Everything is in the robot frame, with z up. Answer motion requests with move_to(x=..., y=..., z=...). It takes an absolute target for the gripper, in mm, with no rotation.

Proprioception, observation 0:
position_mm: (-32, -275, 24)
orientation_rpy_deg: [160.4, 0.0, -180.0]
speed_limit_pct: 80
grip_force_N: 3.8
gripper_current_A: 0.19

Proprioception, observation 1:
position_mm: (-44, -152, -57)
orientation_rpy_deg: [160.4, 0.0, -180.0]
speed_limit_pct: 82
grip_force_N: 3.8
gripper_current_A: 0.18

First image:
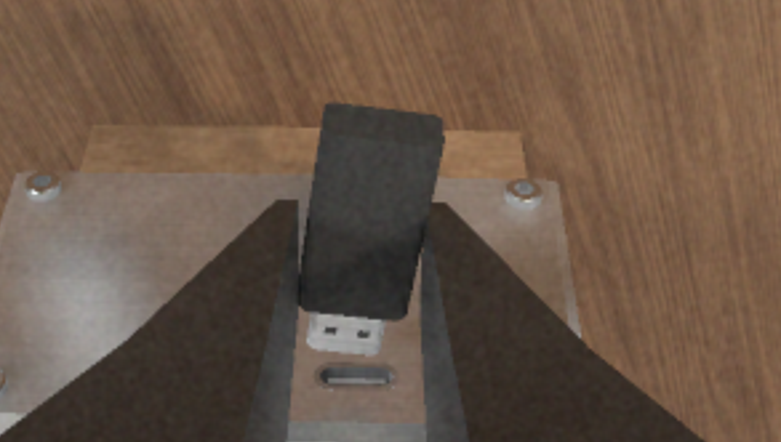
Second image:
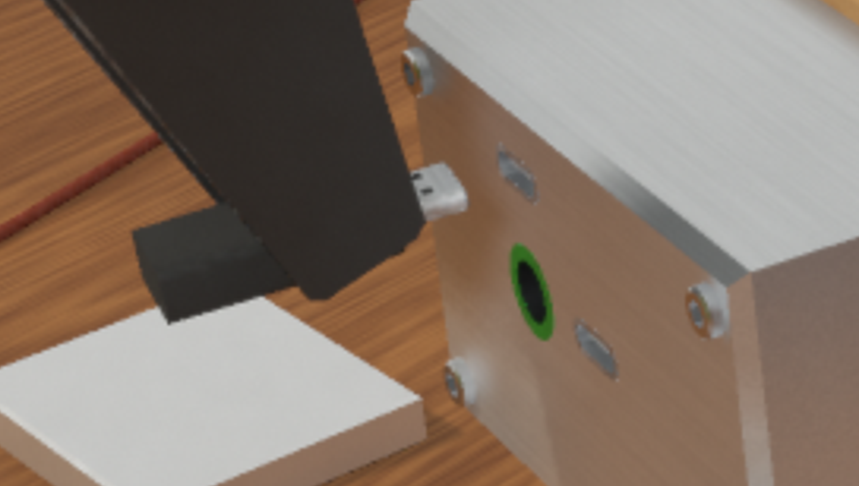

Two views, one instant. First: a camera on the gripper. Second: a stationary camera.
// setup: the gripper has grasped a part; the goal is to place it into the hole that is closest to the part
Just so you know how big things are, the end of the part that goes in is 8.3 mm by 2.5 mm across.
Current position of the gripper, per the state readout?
(-44, -152, -57)

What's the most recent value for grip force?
3.8 N

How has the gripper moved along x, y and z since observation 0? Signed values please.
(-12, 123, -81)
